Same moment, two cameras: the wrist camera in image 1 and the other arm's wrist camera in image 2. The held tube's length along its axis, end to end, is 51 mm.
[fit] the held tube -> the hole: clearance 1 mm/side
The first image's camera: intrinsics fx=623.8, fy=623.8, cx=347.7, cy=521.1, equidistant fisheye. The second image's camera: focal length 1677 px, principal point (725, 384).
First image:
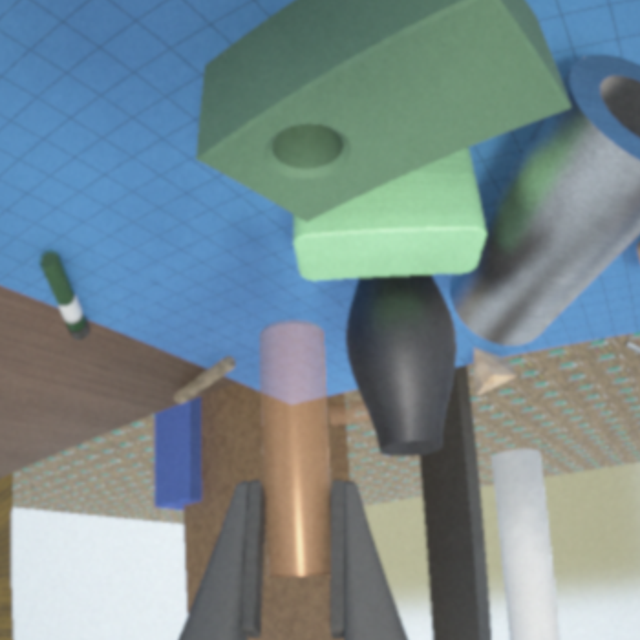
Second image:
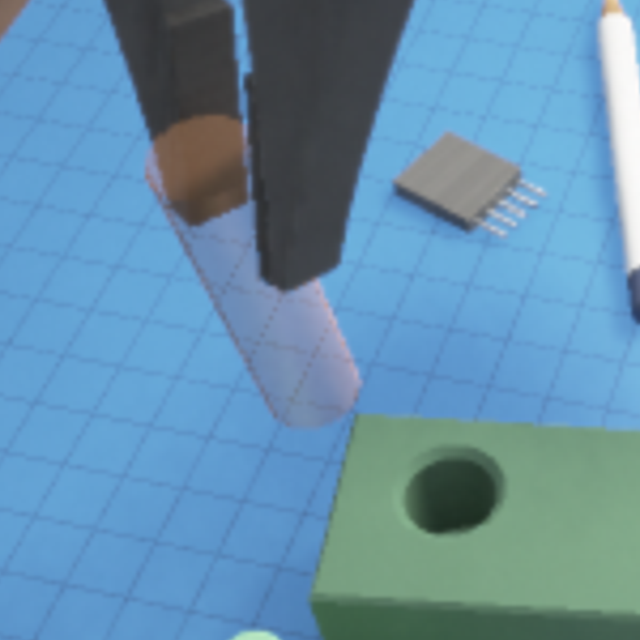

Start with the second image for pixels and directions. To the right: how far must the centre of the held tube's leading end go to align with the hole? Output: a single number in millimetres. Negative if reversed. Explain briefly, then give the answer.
Leading end at (315, 393), hole at (449, 491)
Gap along the axis ≈ 36.3 mm
Pushed straight in, it lands at (356, 529)
Its miss has a component of 99.3 px to the left
Scale that way ≈ 6.31 px/mm
Offset = 99.3 / 6.31 = 15.7 mm
So: 15.7
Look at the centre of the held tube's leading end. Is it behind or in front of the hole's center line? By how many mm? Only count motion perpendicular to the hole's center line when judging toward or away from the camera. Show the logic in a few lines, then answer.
The second image: leading end at (315, 393), hole at (449, 491)
The first image: leading end at (291, 330), hole at (307, 152)
Let g be the gap along the axis, d the offset away from the second image's camera, and s the offset to the right in the second image
s ≈ -15.7 mm
In the second image it looks 17.8 mm out along the axis: 0.57 g + 0.82 d + 0.04 s = 17.8
In the first image it looks 37.2 mm out along the axis: 0.75 g - 0.32 d - 0.58 s = 37.2
Solving: g = 36.3 mm, d = -2.7 mm
So: 2.7 mm in front
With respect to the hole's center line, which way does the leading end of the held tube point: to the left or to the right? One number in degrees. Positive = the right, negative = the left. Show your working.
Leading end at (315, 393)
50 mm back along its center line: (202, 162)
If it were straight, that would be at (237, 141)
The difference has a component of 38.4 px to the left
At about 8.67 px/mm, that's 38.4 / 8.67 = 4.4 mm
Its tail end leans asin(4.4 / 50) = 5° that way, so its leading end points to the right
So: 5
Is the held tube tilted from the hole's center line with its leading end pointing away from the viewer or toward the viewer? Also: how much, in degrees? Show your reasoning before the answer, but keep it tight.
If it were straight, the held tube would be seen about 39° from end-on
It's seen about 37° from end-on
Its tail end leans 39 - 37 = 2° toward the viewer, so its leading end points away from the viewer
So: 2° away
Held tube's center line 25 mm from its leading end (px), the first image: (295, 446)
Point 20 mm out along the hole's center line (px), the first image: (311, 225)
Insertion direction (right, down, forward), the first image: [-0.06, -0.99, 0.13]
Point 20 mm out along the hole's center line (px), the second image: (433, 418)
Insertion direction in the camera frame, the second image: [-0.01, 0.61, 0.79]
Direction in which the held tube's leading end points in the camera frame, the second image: [0.06, 0.55, 0.83]
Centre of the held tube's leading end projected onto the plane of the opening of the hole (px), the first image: (287, 194)
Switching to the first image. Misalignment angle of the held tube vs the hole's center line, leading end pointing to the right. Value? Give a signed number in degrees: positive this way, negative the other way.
0
